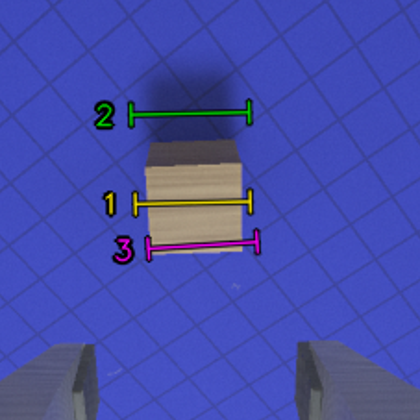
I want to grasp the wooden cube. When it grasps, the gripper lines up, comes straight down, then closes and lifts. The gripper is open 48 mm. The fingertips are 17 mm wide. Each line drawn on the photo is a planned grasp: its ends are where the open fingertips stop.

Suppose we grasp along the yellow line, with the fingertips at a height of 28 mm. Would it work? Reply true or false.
true
